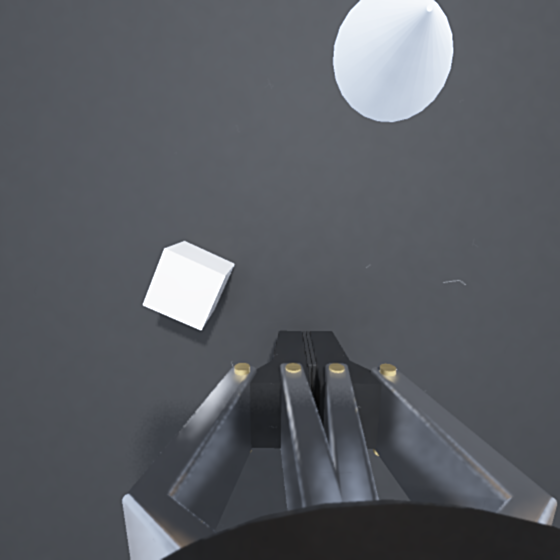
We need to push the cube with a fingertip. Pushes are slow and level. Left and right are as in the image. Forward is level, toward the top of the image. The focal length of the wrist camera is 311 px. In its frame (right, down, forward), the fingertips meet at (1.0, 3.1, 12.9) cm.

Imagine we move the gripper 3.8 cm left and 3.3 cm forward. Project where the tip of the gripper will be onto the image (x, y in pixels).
(209, 278)

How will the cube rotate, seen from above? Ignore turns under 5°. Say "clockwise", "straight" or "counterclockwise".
counterclockwise

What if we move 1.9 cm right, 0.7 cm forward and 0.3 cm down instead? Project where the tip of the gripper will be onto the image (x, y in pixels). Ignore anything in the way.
(351, 337)

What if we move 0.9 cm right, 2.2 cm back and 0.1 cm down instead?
(325, 400)
